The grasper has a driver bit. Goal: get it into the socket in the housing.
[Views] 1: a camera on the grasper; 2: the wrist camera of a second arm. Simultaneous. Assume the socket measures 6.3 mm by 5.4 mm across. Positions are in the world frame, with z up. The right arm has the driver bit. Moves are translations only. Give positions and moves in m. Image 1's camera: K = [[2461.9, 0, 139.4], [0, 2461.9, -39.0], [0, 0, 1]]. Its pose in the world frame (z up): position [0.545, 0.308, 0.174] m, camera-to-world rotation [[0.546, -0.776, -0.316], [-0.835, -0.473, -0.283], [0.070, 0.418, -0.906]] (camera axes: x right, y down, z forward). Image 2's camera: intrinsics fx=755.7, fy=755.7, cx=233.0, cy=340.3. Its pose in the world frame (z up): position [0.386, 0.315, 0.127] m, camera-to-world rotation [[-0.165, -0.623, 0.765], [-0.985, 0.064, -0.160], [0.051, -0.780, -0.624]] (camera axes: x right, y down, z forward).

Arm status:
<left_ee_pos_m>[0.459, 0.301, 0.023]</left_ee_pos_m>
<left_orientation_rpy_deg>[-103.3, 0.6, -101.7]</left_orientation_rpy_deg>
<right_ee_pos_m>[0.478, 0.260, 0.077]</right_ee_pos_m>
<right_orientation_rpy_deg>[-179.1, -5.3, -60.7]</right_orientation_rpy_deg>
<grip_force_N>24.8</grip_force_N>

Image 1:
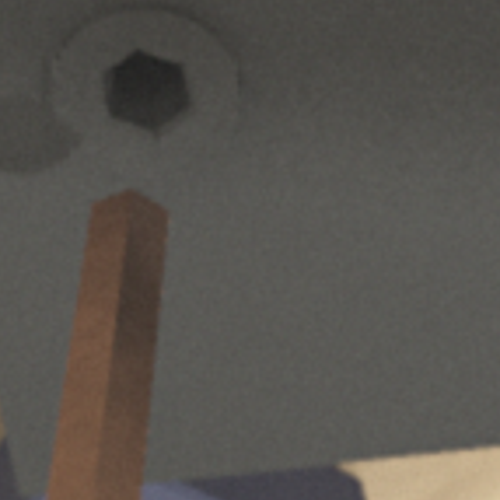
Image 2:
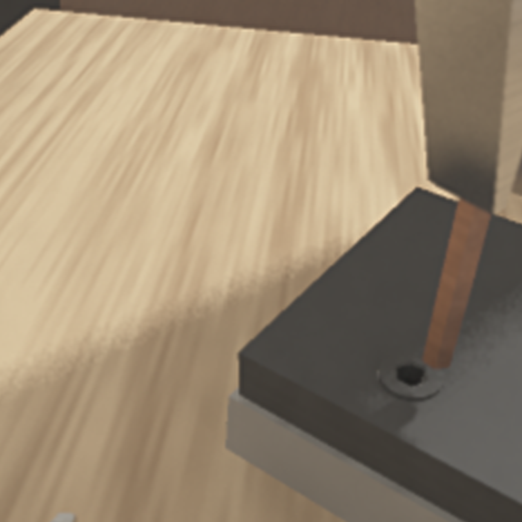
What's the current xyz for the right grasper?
[0.478, 0.260, 0.077]

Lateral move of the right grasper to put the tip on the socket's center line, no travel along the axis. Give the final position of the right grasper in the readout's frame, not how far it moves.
[0.483, 0.262, 0.077]
